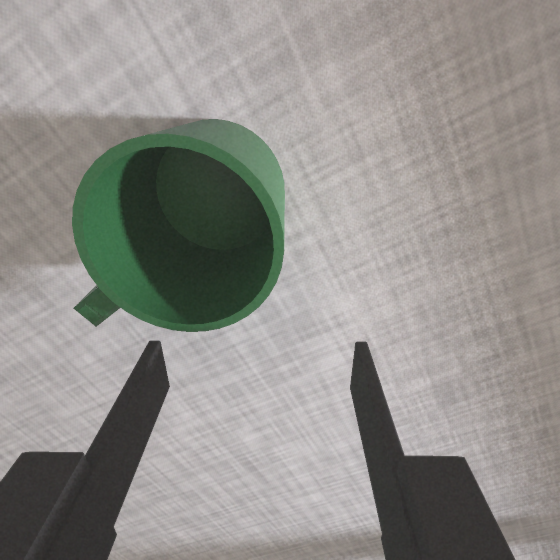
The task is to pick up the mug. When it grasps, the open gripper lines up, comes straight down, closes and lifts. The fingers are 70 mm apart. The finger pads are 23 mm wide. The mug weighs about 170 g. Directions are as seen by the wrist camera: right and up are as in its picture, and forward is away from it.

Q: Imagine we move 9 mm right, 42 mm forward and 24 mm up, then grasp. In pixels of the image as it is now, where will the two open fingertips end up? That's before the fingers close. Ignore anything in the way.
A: (212, 294) and (353, 295)

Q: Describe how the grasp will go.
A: A finger hits the mug on the way in.
